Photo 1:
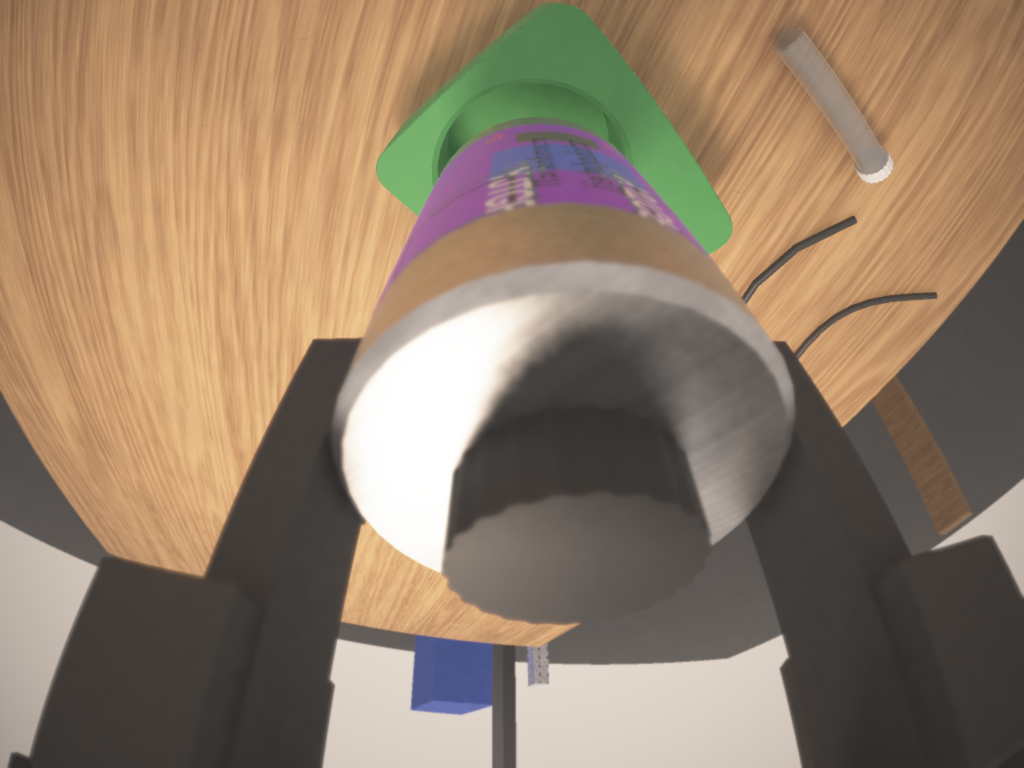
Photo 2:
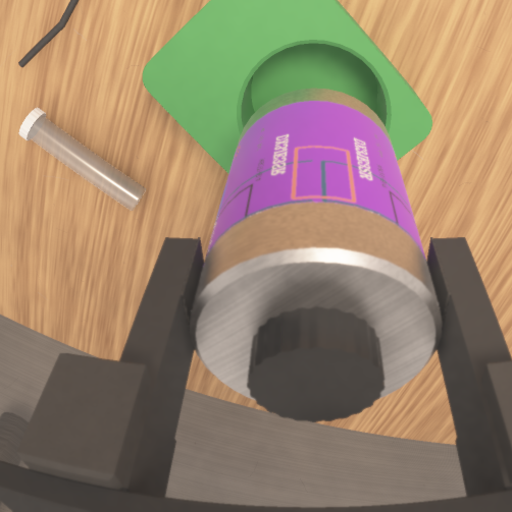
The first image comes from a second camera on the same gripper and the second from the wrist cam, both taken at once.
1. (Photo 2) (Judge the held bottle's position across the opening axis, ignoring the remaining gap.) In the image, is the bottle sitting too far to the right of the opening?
Yes
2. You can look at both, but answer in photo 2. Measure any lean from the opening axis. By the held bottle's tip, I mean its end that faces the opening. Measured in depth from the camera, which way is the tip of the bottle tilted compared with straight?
Toward the camera
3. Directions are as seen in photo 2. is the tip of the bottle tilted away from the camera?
no
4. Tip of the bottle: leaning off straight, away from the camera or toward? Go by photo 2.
Toward
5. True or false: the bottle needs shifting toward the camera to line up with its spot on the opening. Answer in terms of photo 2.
True
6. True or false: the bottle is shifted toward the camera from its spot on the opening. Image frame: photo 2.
False
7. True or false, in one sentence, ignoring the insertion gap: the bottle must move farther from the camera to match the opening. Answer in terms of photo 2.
False, it must not move farther from the camera.
